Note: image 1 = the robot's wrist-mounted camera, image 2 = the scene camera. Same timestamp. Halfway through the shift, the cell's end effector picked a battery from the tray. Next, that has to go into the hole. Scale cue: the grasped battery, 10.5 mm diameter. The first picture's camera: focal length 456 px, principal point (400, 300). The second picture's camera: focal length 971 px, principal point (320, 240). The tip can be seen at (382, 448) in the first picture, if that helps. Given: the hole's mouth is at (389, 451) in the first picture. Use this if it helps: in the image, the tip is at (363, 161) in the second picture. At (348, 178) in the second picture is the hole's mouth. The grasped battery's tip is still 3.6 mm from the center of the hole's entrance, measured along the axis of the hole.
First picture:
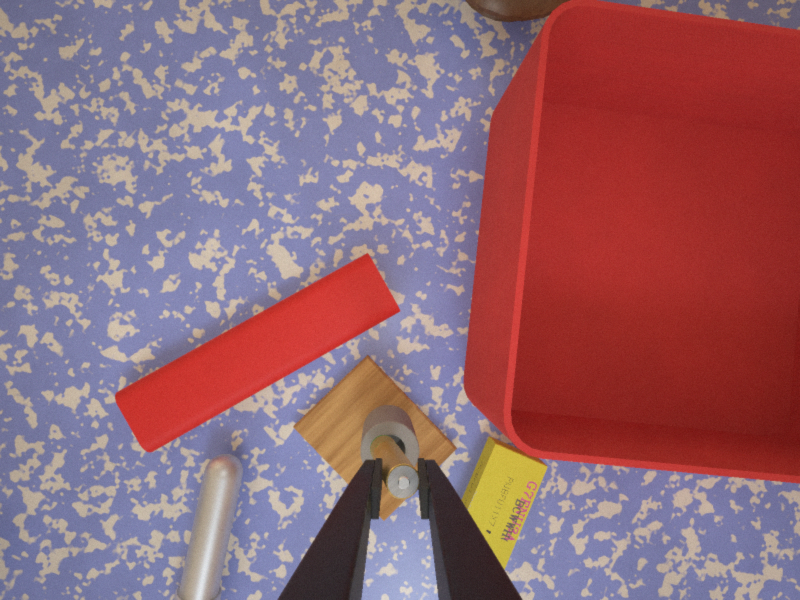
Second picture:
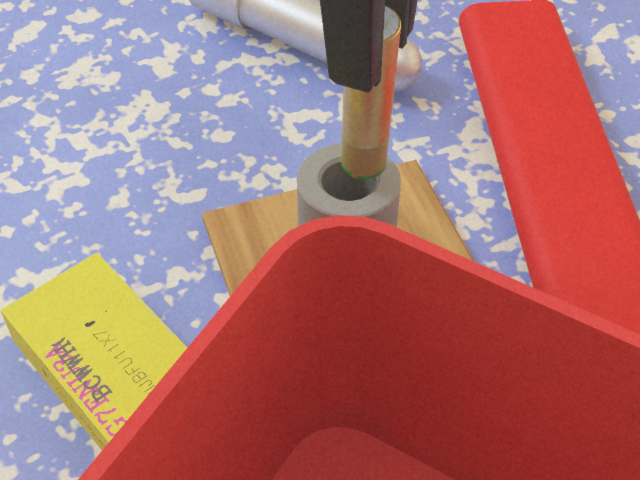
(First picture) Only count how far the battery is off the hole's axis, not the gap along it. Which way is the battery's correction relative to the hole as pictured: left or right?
Right
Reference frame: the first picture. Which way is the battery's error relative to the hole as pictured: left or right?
Left
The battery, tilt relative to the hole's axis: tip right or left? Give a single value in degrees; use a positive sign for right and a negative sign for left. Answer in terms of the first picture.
-7
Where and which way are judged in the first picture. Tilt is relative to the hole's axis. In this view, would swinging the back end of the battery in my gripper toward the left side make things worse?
No
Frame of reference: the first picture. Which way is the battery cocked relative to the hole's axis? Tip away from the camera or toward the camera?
away
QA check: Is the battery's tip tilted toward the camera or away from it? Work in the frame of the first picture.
The tip is tilted 3° away from the camera.
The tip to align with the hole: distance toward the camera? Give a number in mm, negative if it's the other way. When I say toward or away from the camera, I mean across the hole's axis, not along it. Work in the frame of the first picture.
-3
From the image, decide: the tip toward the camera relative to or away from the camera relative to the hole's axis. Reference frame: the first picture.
toward
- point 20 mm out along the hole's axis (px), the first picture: (391, 468)
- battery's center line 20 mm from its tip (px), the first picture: (390, 461)
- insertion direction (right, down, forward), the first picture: [-0.05, 0.03, 1.00]
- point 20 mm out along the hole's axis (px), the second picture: (350, 112)
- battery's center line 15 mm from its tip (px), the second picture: (366, 119)
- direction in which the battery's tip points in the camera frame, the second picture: [0.00, 0.53, 0.84]
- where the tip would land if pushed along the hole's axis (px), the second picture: (363, 172)
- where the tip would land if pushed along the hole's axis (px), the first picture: (382, 445)
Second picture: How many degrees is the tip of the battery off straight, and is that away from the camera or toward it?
8°, away from the camera
